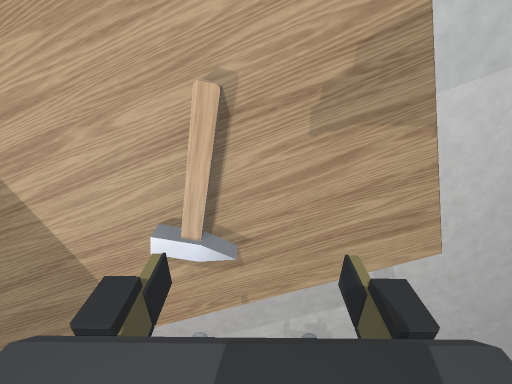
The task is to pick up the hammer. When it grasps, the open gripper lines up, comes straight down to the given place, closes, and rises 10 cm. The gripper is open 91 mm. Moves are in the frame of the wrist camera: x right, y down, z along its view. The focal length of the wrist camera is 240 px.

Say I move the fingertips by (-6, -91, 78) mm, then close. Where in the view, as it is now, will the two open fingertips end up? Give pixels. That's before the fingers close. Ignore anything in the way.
(194, 133) and (301, 134)

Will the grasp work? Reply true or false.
false

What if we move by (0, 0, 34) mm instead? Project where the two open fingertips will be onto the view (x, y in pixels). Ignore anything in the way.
(187, 251) and (323, 253)

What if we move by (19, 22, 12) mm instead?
(208, 299) and (365, 301)

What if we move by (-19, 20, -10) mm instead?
(122, 316) and (308, 317)

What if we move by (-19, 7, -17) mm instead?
(113, 296) and (312, 298)

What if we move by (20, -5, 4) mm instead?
(209, 256) and (376, 258)

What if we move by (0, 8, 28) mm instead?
(184, 266) and (325, 267)

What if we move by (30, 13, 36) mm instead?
(232, 269) and (366, 271)

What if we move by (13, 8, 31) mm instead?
(206, 265) and (344, 267)
